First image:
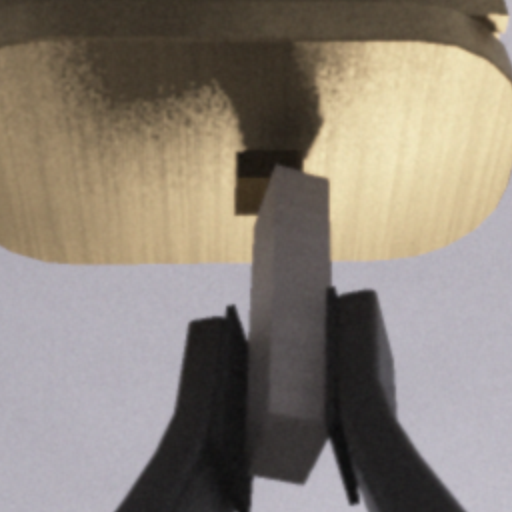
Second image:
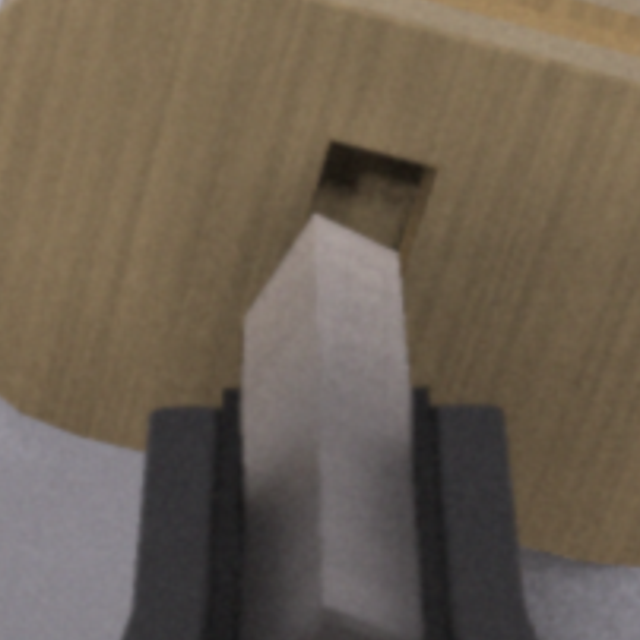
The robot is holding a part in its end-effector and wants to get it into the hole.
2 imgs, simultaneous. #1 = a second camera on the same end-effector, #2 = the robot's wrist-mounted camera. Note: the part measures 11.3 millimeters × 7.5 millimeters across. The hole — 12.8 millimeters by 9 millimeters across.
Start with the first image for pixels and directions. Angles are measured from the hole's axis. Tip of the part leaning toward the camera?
No
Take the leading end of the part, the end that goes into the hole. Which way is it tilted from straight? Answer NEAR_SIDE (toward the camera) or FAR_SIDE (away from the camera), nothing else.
FAR_SIDE
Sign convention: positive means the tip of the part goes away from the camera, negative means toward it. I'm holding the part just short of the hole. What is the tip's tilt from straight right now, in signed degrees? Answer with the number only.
8
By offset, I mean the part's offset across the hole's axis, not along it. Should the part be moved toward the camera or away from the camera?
away from the camera
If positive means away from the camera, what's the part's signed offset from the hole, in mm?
-2.8 mm
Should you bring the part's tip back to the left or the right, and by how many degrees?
The left, 3°
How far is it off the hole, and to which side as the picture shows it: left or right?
2.9 mm to the right
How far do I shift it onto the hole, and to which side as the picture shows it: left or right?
2.9 mm to the left
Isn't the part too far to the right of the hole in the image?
Yes
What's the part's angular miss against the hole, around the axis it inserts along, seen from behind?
14 degrees clockwise
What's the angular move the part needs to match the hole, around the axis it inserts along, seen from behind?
14 degrees counterclockwise
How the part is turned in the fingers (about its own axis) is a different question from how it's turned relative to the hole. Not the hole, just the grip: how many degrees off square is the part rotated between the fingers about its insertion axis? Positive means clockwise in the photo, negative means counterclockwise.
31°
